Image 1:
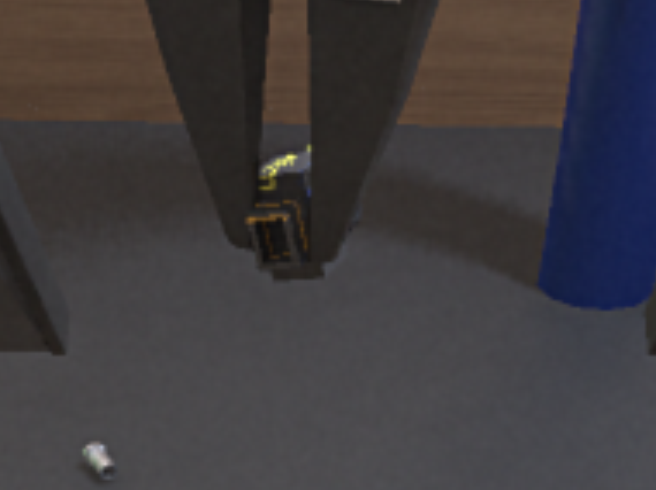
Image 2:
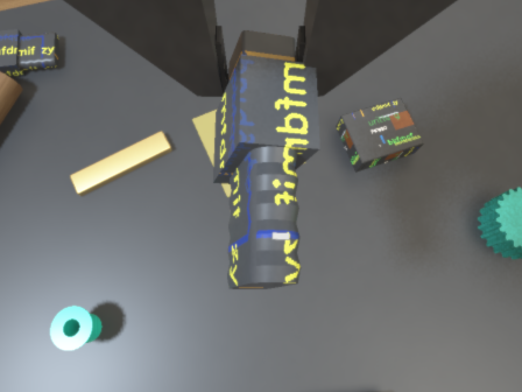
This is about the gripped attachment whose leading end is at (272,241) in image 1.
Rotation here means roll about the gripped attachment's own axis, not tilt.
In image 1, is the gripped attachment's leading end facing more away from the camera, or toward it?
toward
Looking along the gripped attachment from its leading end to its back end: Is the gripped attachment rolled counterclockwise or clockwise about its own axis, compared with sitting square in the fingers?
counterclockwise
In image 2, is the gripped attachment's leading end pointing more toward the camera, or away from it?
away
